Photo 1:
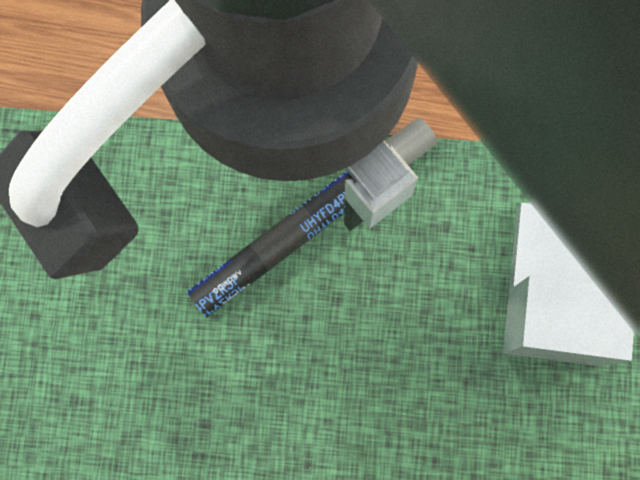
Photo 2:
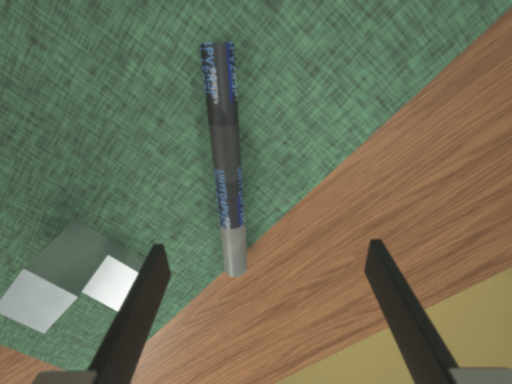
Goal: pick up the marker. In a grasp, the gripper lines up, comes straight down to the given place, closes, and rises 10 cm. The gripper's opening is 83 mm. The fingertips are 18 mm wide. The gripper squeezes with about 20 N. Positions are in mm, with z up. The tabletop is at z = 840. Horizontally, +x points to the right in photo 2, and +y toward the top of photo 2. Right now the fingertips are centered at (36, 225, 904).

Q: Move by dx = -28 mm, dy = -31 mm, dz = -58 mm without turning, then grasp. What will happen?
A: It's held firmly, and lifts cleanly.

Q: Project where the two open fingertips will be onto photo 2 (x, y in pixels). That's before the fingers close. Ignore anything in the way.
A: (158, 234) and (284, 231)
